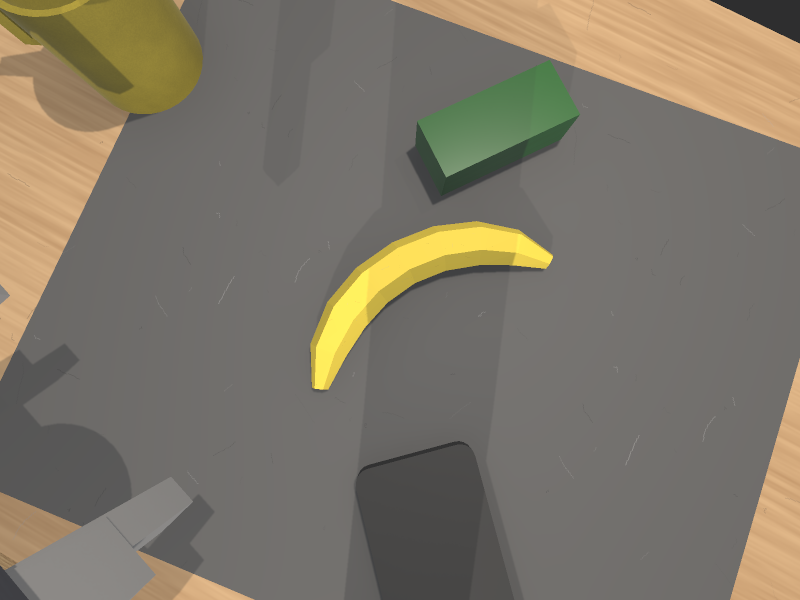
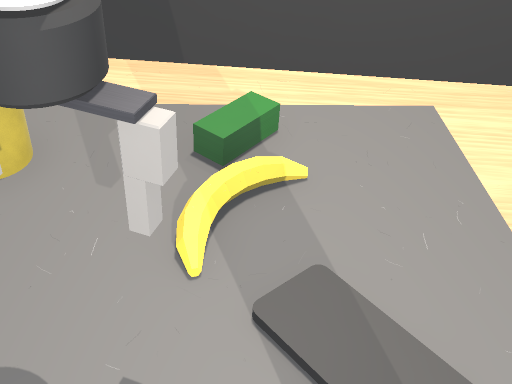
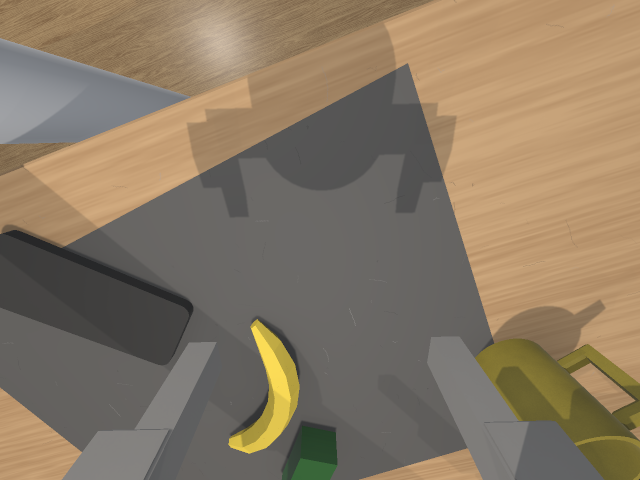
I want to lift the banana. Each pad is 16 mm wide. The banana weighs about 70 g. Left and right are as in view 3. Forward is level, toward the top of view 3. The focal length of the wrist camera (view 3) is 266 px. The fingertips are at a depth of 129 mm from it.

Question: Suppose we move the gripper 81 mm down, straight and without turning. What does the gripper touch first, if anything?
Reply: Nothing

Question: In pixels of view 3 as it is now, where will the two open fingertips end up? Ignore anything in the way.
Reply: (256, 272) and (387, 269)

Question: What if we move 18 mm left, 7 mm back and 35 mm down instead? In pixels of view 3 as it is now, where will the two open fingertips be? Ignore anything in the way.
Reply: (212, 318) and (374, 314)

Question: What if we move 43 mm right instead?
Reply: (310, 352) and (517, 347)
